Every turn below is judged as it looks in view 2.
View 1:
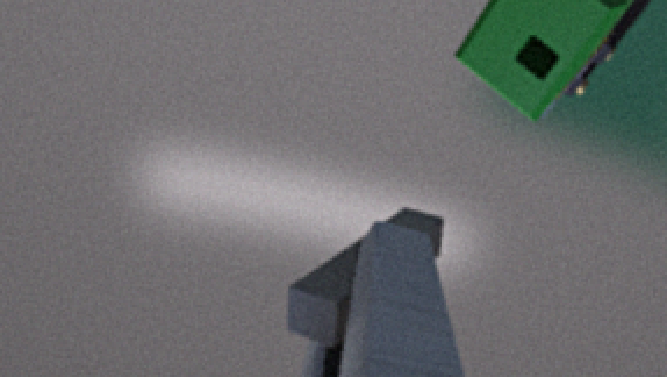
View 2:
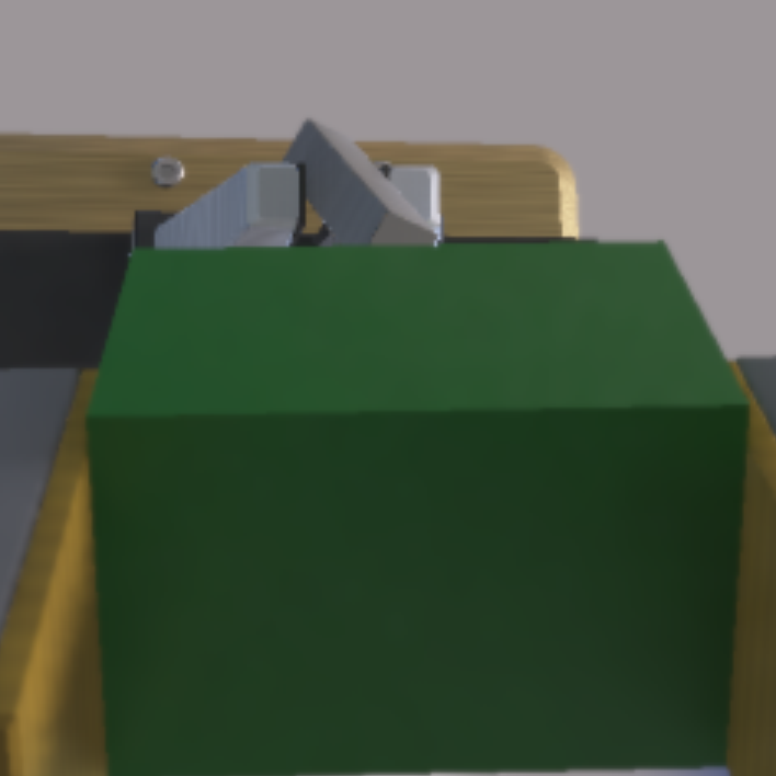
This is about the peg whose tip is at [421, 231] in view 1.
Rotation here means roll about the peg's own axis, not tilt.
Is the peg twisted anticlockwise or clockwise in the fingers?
clockwise

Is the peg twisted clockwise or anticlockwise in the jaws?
clockwise
